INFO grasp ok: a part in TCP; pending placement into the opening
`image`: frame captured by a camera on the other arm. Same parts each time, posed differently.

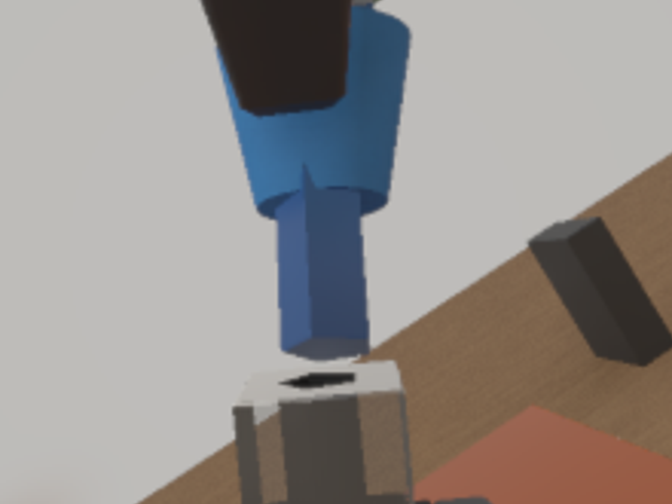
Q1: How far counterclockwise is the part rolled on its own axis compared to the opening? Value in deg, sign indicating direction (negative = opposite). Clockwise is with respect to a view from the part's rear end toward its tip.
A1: 0
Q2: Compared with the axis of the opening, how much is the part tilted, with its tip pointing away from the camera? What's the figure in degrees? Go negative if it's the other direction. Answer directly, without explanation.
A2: -26
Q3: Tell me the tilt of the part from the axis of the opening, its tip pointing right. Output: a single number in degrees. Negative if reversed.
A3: -2
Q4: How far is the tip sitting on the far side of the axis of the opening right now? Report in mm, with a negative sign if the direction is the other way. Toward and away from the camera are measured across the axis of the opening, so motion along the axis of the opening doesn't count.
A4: -16.6

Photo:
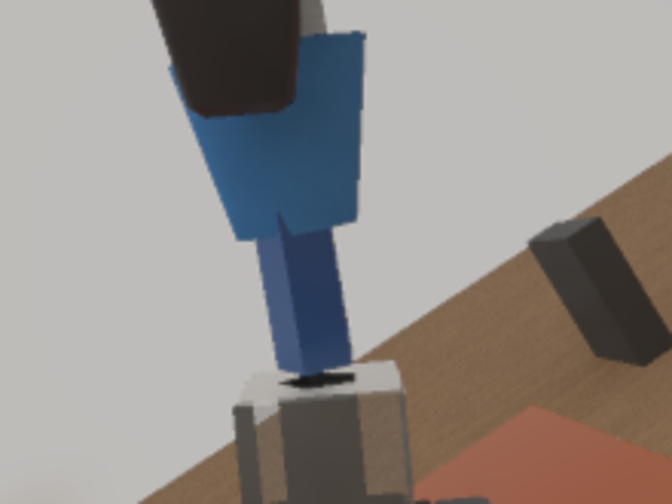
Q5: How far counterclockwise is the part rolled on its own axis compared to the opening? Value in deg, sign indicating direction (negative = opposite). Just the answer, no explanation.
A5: 0
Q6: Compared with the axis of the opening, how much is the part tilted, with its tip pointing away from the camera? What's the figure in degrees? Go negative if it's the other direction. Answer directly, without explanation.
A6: 3
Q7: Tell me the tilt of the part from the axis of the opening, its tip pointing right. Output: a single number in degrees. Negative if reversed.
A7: 4
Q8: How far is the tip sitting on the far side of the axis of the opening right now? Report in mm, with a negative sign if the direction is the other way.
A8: 0.0

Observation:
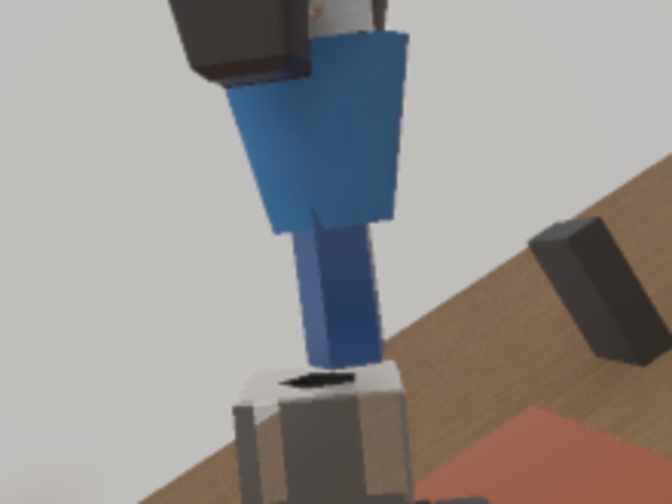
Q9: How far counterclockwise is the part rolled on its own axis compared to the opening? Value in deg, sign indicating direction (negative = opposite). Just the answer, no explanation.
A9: -6
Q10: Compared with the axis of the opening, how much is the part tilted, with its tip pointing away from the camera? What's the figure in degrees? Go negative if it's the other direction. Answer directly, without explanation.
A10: -1
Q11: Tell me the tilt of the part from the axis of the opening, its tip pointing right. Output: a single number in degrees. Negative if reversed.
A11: 2
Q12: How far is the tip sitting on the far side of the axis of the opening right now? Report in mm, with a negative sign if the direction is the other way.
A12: 0.1

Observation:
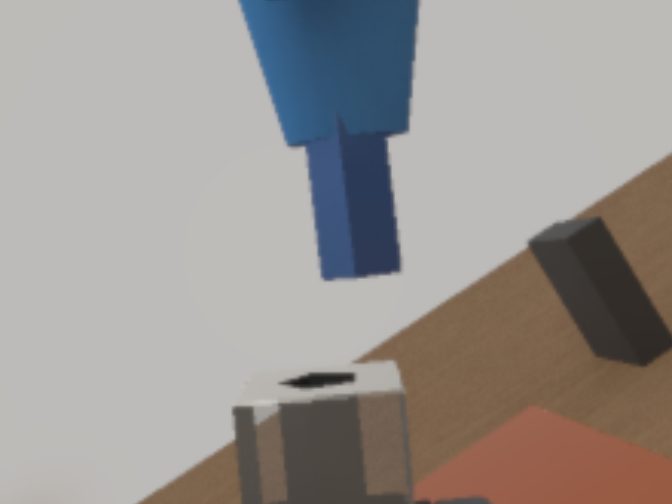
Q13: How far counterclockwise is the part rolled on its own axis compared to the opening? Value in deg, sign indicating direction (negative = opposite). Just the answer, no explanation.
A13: 6
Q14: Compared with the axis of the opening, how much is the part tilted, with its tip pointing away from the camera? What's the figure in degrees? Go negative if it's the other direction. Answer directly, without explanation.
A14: -2
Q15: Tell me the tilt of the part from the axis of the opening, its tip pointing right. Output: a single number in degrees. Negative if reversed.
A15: 1
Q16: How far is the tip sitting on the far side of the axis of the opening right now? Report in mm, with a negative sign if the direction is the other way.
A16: -0.4

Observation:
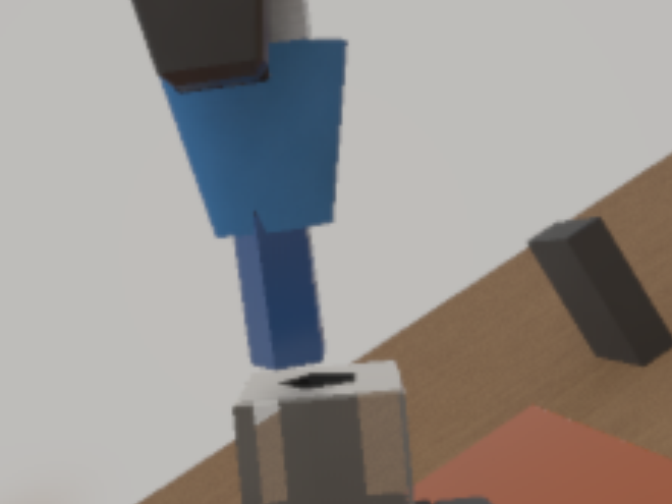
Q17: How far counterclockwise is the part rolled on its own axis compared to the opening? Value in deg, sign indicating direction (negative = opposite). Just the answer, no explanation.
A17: -1
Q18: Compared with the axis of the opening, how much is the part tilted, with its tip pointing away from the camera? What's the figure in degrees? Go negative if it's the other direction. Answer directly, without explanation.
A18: 2
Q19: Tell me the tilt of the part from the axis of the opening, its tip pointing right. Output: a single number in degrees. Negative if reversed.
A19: 2
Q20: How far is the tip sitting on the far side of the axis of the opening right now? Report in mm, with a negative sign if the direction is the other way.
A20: 3.0
